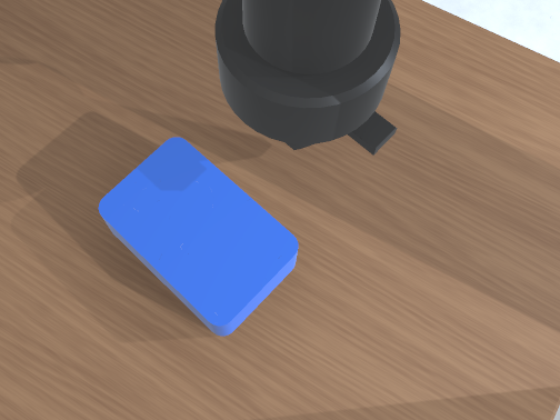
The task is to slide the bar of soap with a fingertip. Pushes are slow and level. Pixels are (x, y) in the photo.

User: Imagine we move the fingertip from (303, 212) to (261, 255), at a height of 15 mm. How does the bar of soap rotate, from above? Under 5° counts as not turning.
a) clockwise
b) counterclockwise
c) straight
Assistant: a
